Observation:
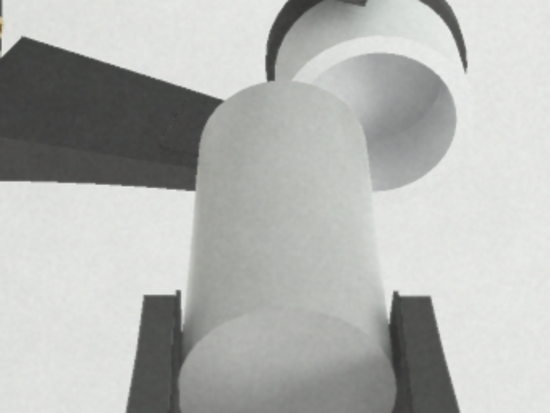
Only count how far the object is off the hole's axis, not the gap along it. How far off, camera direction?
3.3 mm too close to the camera.

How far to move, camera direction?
3.3 mm away from the camera.

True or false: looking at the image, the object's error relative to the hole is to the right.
False

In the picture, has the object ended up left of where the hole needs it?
Yes

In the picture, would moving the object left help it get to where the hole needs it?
No
